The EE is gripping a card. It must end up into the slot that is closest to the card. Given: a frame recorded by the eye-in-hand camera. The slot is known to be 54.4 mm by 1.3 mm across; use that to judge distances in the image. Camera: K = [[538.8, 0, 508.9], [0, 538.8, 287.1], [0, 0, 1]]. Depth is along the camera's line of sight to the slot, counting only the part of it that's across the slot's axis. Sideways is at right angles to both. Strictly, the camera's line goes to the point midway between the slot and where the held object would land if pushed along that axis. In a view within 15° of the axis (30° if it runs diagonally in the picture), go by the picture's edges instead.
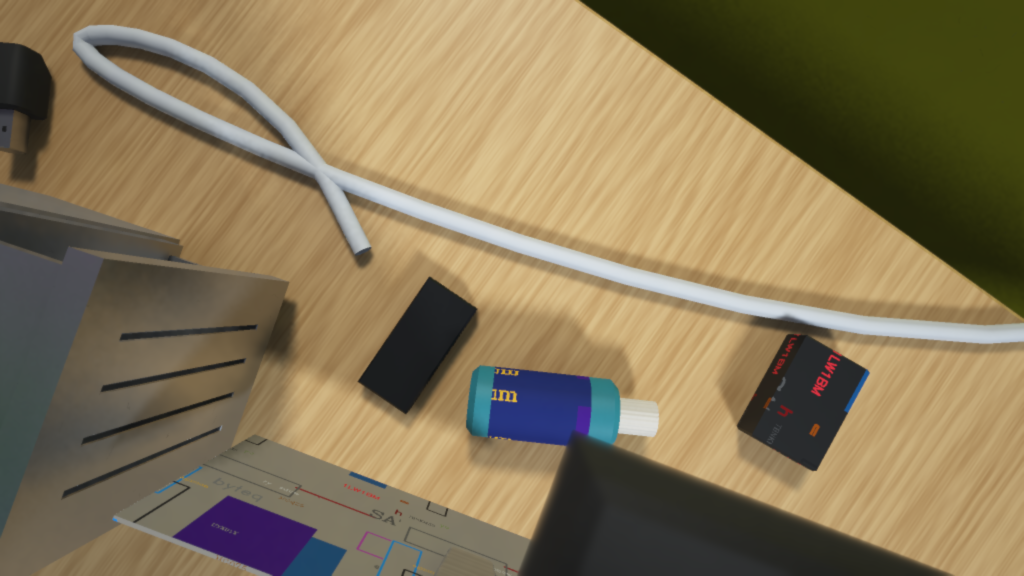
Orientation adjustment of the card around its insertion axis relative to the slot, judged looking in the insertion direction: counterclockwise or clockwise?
clockwise
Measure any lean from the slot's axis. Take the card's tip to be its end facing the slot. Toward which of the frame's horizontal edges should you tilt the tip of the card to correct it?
Toward the bottom edge
